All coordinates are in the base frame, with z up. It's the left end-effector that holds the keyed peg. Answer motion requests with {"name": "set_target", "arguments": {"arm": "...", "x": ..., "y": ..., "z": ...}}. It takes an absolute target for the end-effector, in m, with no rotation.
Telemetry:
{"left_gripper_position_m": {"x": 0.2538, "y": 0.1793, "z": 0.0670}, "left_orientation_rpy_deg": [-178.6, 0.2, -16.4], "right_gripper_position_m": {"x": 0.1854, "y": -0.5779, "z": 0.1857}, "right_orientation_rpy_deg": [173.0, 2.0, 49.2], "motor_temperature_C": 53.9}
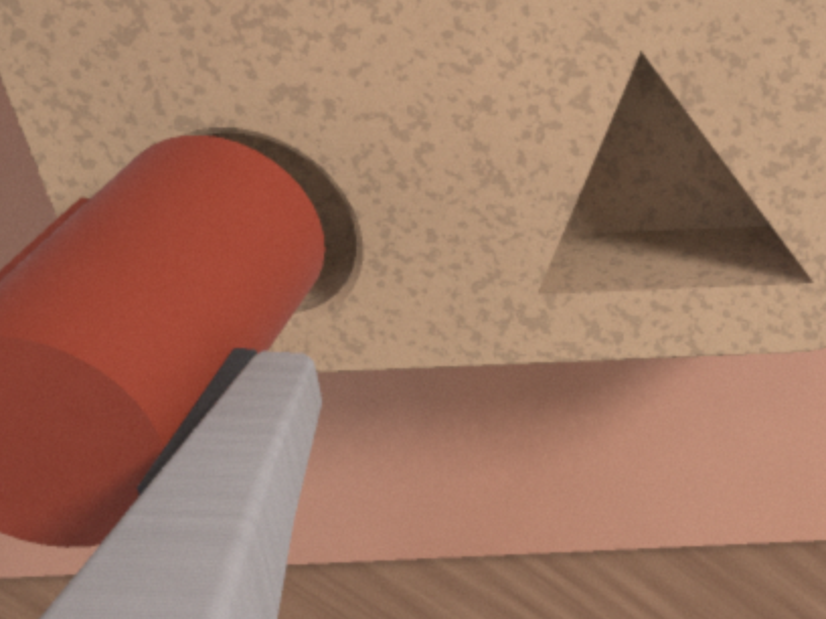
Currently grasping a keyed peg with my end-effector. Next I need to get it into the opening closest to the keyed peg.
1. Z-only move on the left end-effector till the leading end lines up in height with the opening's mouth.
{"name": "set_target", "arguments": {"arm": "left", "x": 0.2538, "y": 0.1793, "z": 0.0571}}

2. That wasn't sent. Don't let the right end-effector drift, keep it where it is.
{"name": "set_target", "arguments": {"arm": "right", "x": 0.1854, "y": -0.5779, "z": 0.1857}}
